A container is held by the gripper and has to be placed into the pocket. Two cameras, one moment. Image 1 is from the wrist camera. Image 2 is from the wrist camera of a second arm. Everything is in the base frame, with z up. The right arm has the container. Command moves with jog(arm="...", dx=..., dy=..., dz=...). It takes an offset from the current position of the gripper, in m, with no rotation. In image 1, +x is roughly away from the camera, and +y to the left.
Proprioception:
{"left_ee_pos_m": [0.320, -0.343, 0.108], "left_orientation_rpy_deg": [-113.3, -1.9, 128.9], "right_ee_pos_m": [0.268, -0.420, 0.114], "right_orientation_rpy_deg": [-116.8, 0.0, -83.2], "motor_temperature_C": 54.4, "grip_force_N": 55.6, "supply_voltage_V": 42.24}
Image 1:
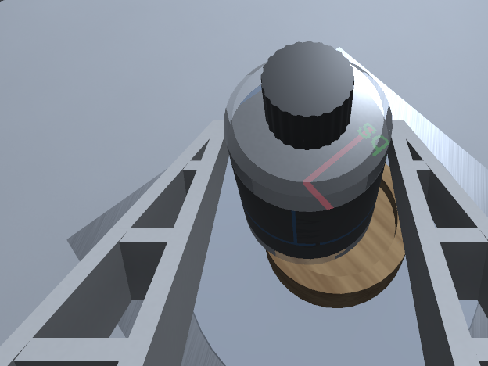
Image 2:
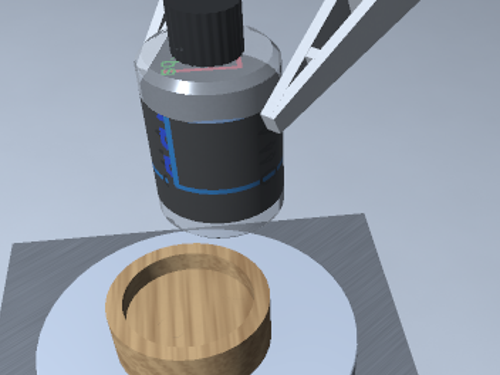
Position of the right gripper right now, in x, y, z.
[0.268, -0.420, 0.114]
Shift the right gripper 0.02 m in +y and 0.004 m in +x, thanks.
jog(arm="right", dx=0.004, dy=0.020, dz=0.000)
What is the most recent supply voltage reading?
42.24 V
